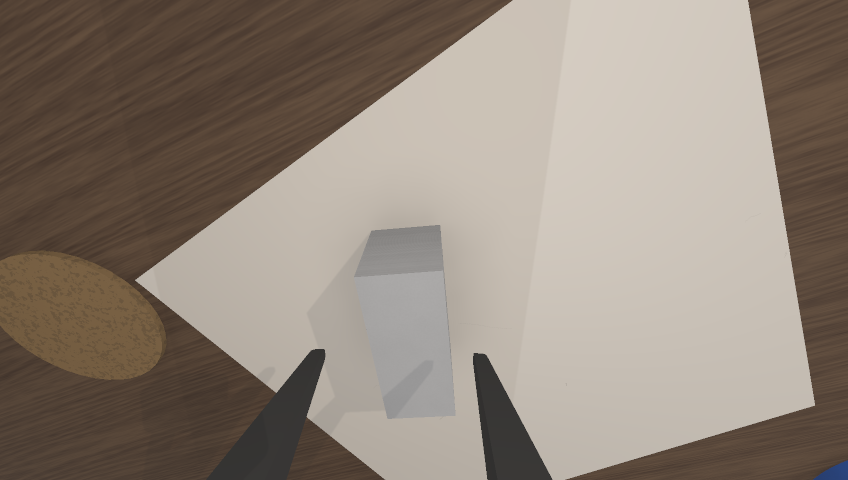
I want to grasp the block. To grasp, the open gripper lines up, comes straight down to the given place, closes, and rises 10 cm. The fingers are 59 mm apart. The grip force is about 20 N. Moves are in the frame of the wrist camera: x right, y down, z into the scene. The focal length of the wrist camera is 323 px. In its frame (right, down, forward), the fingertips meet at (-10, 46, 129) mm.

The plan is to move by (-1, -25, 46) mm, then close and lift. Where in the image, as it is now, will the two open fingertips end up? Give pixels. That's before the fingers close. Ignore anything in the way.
(349, 276) and (459, 278)

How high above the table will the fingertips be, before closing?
13 mm

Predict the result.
It's held firmly, and lifts cleanly.

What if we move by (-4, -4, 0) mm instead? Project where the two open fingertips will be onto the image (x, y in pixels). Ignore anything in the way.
(314, 341) and (462, 345)

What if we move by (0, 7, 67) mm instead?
(359, 326) and (456, 328)

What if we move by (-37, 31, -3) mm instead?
(227, 434) and (378, 439)

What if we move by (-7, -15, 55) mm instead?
(341, 292) and (445, 295)
